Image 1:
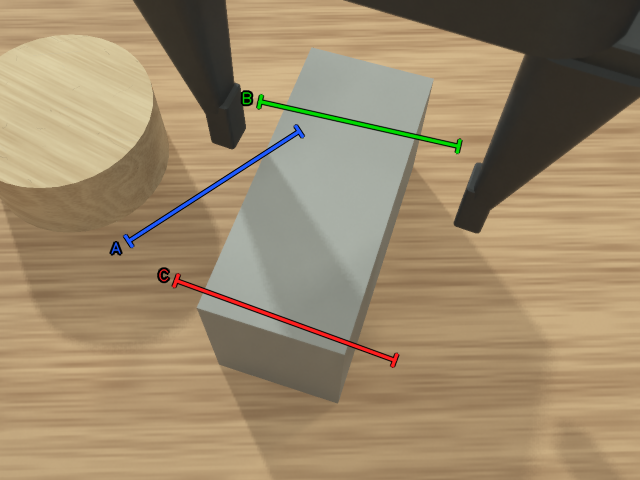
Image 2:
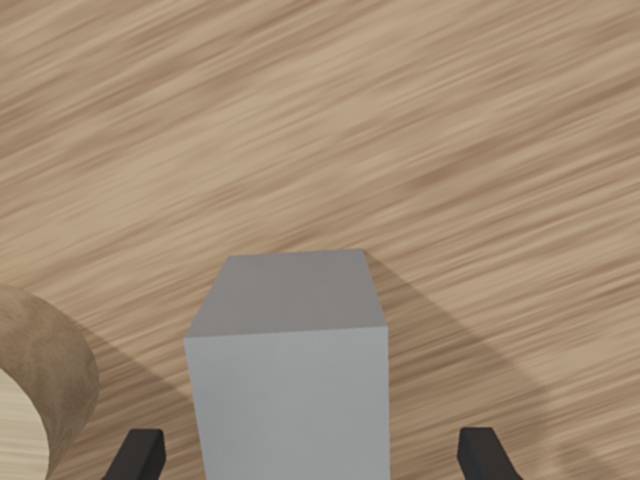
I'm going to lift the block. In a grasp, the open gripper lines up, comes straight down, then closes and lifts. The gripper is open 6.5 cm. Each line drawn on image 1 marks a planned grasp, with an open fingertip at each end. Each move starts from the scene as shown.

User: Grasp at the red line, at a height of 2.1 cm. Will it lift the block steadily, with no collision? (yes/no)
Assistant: yes

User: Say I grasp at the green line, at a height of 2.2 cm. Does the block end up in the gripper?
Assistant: Yes.
